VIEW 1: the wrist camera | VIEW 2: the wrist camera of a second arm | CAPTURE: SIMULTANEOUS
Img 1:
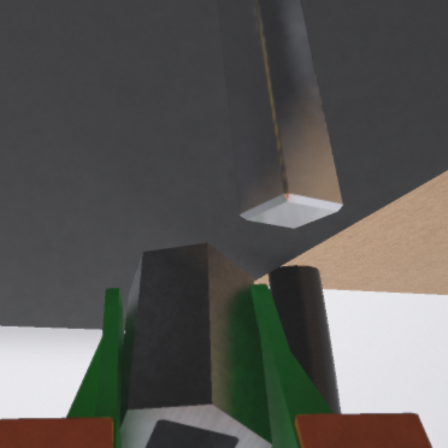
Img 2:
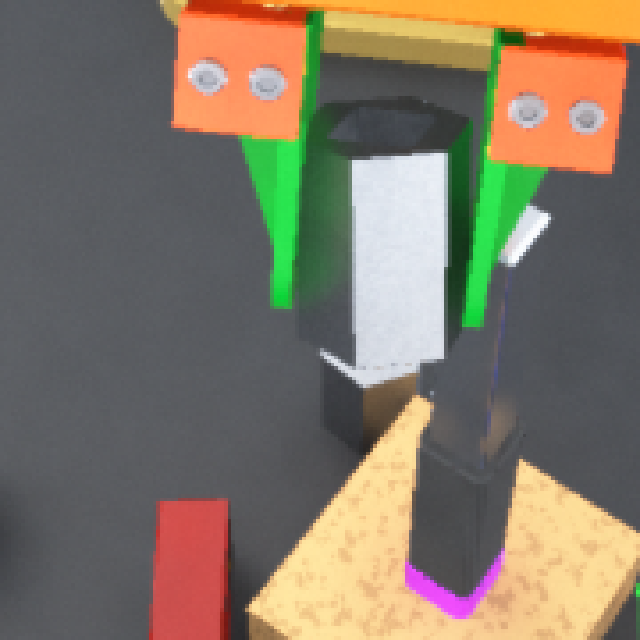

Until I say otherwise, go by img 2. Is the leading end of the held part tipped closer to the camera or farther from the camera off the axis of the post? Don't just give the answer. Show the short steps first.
Leading end at (385, 328)
30 mm back along its center line: (383, 144)
If it were straight, that would be at (391, 209)
The difference has a component of 80.2 px farther from the camera
At about 5.61 px/mm, that's 80.2 / 5.61 = 14.3 mm
Its tail end leans asin(14.3 / 30) = 28° that way, so its leading end points closer to the camera
Answer: closer

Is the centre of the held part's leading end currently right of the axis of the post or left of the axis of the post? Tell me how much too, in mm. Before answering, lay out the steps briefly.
Leading end at (385, 328), post at (500, 219)
Gap along the axis ≈ 5.9 mm
Pushed straight on, it lands at (383, 349)
Its miss has a component of 102.8 px left
Scale that way ≈ 6.28 px/mm
Offset = 102.8 / 6.28 = 16.4 mm
Answer: left, 16.4 mm

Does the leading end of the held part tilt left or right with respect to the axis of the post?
right

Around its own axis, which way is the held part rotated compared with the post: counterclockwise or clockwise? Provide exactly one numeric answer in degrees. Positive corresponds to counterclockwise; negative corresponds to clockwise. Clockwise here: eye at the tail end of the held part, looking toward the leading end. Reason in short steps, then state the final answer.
Across its leading end, its midline runs from (313, 317) to (457, 339)
Matched to the post, that would run from (324, 308) to (448, 348)
So it's rolled about 16° counterclockwise
Answer: 16

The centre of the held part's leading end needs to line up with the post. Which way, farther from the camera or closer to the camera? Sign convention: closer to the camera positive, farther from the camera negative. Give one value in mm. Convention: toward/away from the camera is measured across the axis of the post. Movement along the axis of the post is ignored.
-26.7

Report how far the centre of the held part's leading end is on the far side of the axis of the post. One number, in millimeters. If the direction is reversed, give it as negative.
-26.7
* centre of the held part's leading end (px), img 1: (189, 285)
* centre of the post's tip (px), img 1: (291, 215)
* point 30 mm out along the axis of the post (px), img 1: (322, 415)
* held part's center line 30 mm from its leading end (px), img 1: (188, 431)
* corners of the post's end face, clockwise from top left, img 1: (246, 220), (287, 201), (337, 211), (294, 228)
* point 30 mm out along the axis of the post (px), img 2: (515, 101)
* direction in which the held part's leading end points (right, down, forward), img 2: [-0.01, 0.95, 0.30]
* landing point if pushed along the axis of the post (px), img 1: (187, 256)

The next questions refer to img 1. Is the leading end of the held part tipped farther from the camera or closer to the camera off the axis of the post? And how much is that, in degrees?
farther, 29°

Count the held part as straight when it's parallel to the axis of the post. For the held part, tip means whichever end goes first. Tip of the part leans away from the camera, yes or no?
Yes
